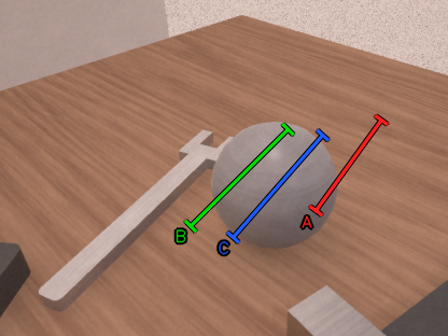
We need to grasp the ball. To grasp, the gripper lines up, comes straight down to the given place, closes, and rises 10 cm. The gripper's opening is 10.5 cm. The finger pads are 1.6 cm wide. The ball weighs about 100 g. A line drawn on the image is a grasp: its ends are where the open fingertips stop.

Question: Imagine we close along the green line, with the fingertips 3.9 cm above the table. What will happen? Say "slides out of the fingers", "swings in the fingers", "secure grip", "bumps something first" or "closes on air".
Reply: secure grip
